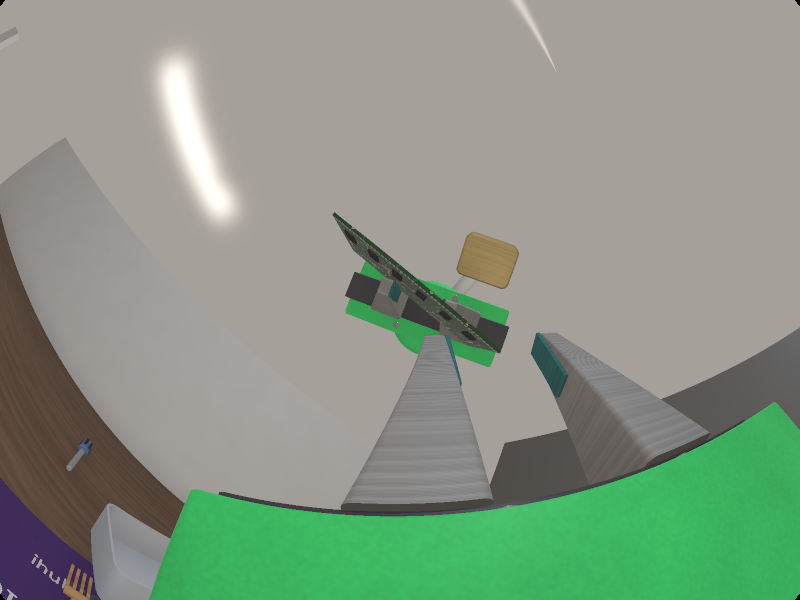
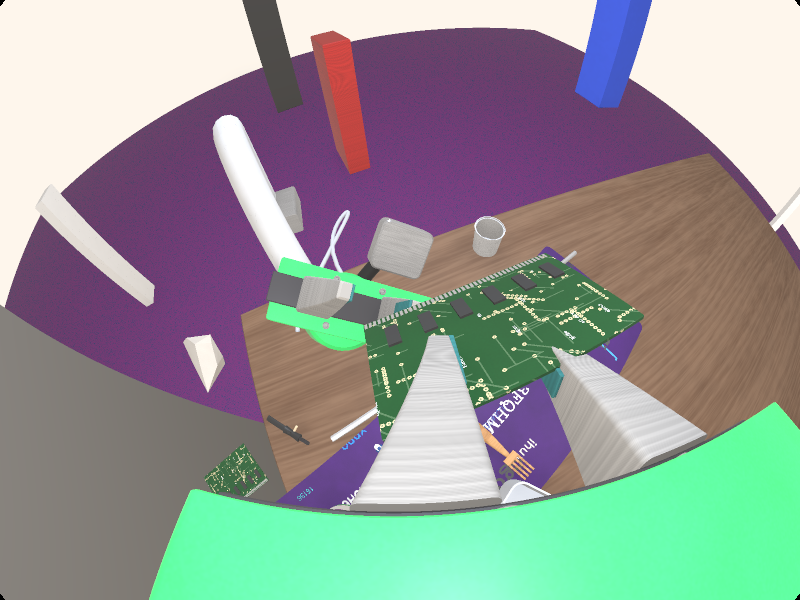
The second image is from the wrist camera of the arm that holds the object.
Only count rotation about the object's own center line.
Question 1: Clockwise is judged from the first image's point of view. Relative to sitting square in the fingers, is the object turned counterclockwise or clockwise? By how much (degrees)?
19.3° clockwise
